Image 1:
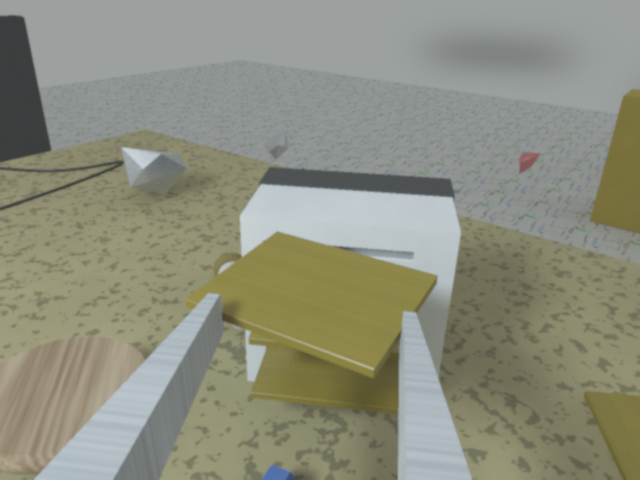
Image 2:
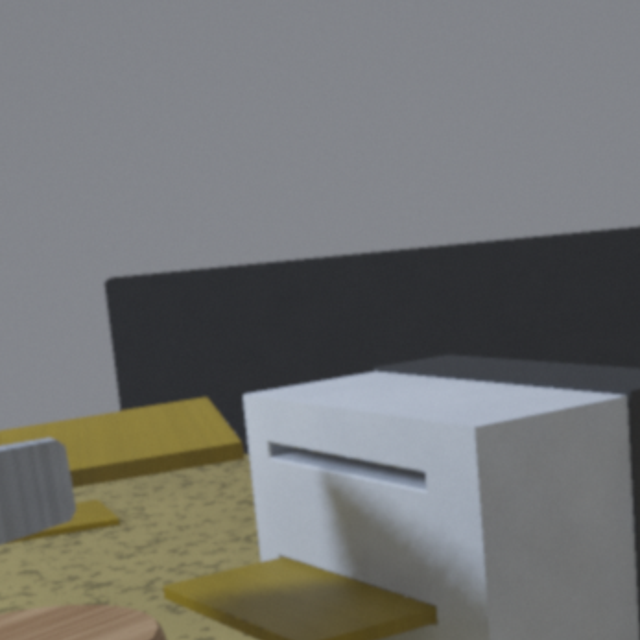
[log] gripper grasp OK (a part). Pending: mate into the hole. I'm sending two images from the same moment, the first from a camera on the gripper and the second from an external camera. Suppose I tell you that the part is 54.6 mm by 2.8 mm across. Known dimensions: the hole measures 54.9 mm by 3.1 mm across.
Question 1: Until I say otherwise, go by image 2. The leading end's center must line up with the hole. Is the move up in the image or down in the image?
down

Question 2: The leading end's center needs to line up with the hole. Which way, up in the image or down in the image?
down

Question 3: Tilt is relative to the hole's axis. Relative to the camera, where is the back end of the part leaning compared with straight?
Away from the camera

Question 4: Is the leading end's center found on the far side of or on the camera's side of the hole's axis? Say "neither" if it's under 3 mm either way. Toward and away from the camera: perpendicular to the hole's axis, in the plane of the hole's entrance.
camera's side
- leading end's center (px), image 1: [352, 255]
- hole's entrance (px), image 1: [337, 250]
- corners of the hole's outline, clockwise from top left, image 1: [263, 240], [414, 252], [413, 260], [263, 248]
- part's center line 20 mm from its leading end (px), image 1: [320, 286]
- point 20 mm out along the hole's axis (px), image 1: [331, 277]
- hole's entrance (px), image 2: [339, 464]
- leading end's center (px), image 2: [224, 424]
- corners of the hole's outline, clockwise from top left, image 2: [267, 442], [424, 473], [425, 490], [269, 457]
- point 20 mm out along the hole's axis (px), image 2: [246, 484]
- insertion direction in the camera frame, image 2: [0.84, -0.19, 0.50]
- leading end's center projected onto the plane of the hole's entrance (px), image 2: [353, 401]
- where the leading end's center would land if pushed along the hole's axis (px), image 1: [358, 220]
